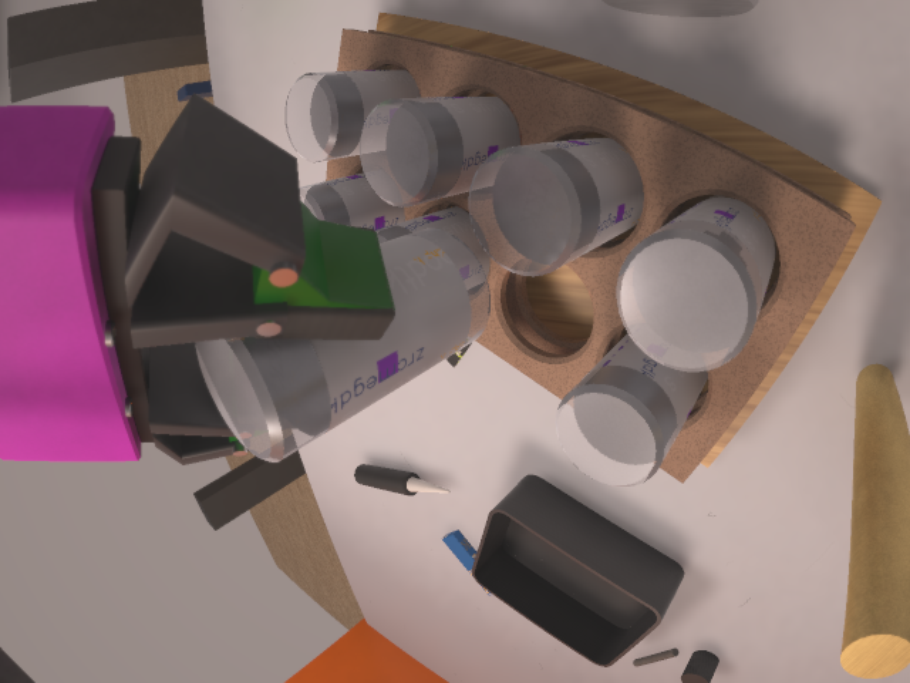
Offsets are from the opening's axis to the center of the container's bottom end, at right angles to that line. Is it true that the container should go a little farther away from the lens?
Yes

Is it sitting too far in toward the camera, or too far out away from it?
Too far in toward the camera

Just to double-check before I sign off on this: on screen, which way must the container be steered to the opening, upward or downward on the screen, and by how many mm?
Downward, 23.8 mm

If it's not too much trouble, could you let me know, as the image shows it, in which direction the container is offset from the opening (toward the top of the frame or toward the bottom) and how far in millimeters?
Toward the top of the frame, 23.8 mm
